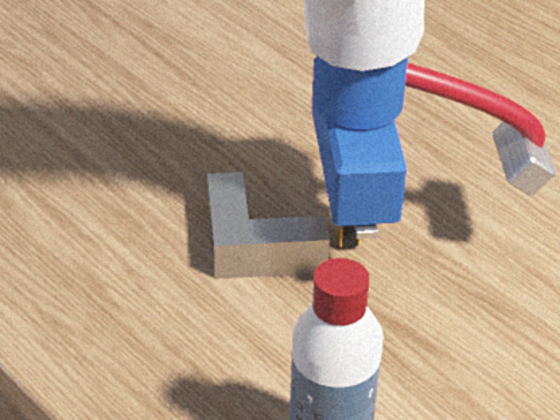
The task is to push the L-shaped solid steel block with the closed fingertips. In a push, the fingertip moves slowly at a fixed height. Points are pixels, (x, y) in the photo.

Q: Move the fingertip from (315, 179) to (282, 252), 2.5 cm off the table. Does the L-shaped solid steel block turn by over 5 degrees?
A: Yes.
